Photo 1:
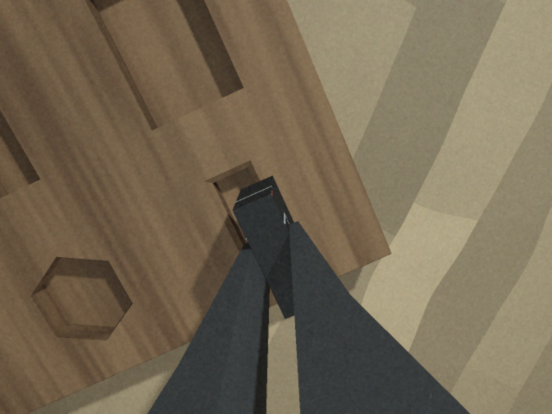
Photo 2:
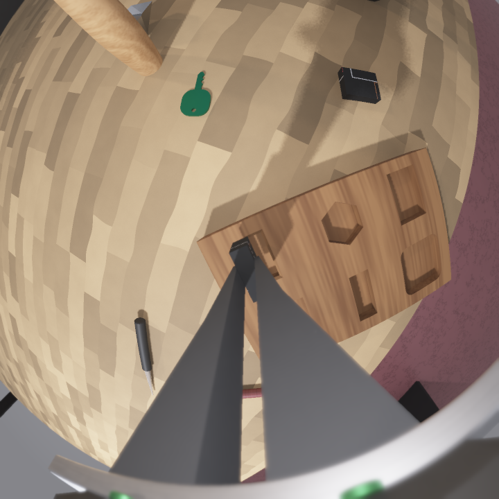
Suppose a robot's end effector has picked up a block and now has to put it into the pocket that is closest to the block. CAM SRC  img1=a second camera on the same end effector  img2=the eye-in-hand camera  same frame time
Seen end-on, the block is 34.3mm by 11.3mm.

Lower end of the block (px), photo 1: [278, 229]
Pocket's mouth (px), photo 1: [252, 223]
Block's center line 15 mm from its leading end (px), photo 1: [278, 242]
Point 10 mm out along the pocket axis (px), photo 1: [252, 231]
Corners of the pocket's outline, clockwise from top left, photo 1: [212, 184], [247, 168], [291, 260], [257, 275]
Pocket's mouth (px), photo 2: [262, 258]
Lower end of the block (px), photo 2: [250, 261]
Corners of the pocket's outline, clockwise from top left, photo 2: [244, 239], [260, 232], [279, 276], [263, 282]
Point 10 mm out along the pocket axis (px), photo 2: [262, 262]
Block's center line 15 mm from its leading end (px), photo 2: [250, 267]
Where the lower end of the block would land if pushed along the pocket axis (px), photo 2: [250, 258]
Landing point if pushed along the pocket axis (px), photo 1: [277, 222]
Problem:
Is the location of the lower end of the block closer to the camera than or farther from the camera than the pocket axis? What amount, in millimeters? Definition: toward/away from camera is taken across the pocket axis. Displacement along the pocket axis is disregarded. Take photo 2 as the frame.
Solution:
0 mm
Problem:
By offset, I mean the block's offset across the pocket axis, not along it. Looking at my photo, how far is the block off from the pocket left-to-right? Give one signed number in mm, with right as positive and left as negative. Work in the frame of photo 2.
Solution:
-9 mm
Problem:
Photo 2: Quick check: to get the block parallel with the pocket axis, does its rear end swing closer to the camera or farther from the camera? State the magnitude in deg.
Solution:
0°
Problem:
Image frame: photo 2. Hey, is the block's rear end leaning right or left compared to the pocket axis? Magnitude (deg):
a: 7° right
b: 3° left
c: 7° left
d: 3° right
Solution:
d
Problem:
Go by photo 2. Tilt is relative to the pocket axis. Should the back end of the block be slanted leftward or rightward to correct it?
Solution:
It should be slanted leftward.
